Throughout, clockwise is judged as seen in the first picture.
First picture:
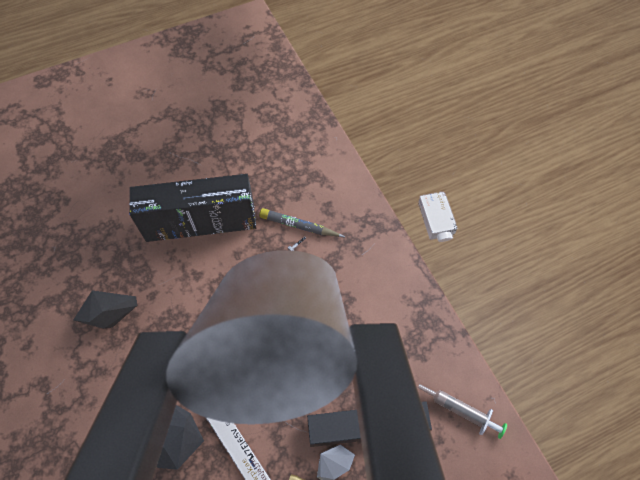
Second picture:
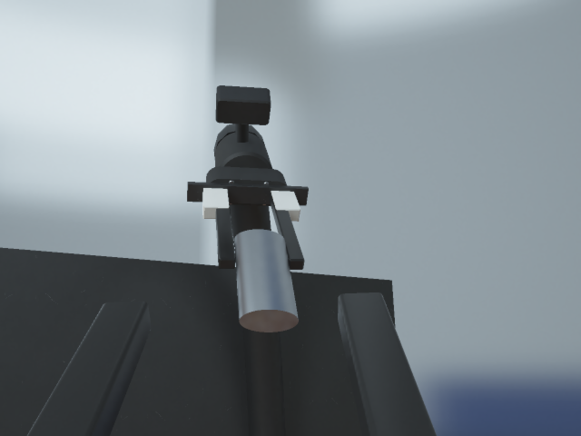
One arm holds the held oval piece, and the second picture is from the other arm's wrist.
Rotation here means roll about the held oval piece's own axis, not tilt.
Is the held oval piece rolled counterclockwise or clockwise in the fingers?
Counterclockwise
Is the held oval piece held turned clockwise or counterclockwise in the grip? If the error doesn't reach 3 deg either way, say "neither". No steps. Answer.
Counterclockwise
